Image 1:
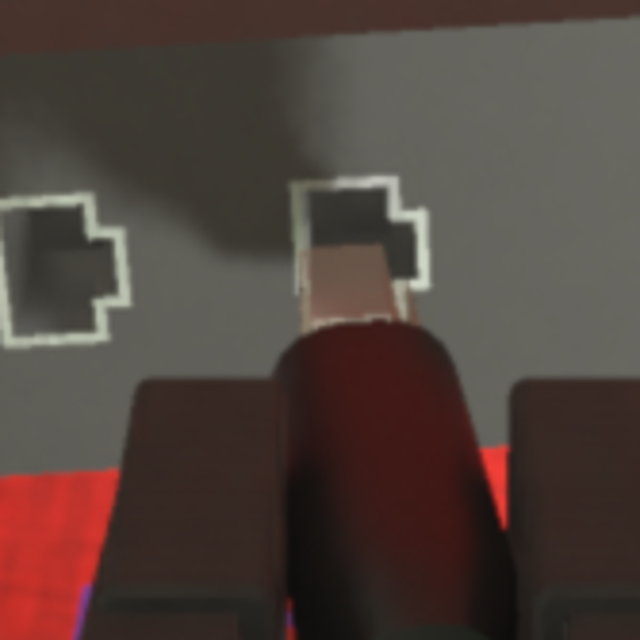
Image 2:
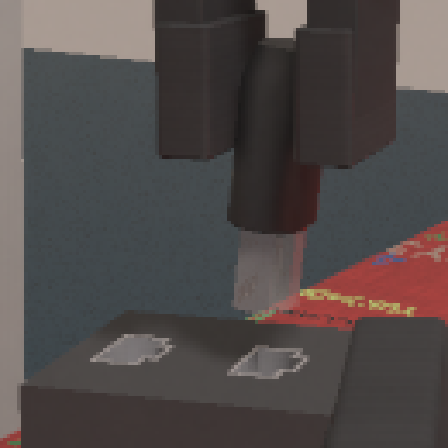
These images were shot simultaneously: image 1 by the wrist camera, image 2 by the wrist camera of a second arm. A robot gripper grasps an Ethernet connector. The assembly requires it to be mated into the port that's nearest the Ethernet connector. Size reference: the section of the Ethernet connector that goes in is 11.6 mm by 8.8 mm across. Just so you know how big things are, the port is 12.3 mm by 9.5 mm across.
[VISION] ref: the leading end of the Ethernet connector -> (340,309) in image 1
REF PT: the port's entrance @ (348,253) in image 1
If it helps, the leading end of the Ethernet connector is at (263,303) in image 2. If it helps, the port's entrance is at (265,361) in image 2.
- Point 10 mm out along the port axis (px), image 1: (350,313)
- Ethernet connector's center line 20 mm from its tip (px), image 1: (370,450)
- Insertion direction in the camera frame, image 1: [-0.02, -0.32, 0.95]
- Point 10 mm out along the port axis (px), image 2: (266,307)
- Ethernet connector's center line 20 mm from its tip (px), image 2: (274,194)
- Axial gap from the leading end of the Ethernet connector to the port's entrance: 10.4 mm
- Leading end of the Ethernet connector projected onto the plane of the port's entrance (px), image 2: (262,360)
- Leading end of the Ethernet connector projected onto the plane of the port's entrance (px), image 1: (338,246)
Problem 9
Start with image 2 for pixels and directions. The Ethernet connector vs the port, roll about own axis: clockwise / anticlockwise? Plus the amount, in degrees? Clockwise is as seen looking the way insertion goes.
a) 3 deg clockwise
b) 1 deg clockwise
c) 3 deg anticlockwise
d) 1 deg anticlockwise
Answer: a
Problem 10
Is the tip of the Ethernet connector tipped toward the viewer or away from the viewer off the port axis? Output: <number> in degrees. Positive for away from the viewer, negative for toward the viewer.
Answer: 2
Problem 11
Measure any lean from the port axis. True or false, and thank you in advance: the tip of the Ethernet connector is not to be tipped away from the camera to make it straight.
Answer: True
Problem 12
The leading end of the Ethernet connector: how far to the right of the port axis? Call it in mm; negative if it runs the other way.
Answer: -0.5
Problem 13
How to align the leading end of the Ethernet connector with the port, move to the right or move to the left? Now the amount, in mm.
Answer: Right, 0.5 mm
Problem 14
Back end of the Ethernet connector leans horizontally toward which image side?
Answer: Right
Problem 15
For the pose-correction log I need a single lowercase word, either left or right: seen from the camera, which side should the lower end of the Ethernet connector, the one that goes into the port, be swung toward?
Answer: right
